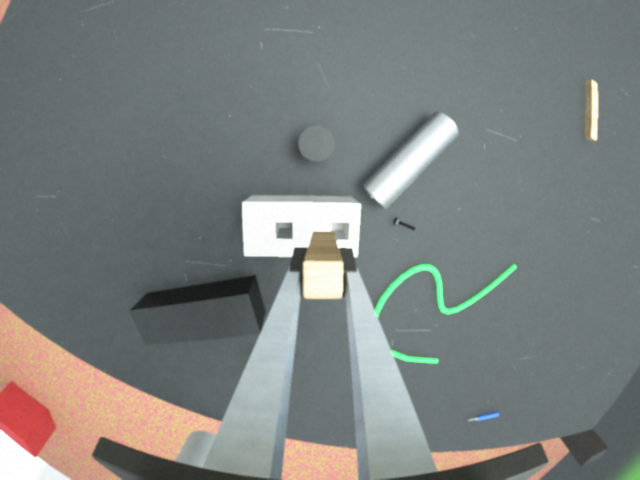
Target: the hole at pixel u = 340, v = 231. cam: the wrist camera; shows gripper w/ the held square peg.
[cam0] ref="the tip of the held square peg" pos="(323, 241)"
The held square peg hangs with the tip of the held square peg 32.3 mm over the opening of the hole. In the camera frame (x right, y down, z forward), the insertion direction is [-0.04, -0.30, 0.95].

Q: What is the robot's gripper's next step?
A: Swing the held square peg's rear end 4° right and 7° down in the image, pivoting on its tip. Move the held square peg 14.2 mm right and 2.1 mm down in the image. Then push it straight in.

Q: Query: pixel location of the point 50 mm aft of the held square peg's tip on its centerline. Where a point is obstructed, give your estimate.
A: (323, 261)

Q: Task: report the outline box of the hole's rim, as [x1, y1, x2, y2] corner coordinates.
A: [330, 221, 350, 240]

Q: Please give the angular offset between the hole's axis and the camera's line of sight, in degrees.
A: 16°

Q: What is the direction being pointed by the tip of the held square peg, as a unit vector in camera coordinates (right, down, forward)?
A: [0.03, -0.19, 0.98]

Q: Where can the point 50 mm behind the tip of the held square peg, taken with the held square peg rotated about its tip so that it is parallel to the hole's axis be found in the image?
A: (331, 274)

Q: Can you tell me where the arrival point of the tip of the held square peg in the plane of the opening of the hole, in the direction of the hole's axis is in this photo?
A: (320, 228)
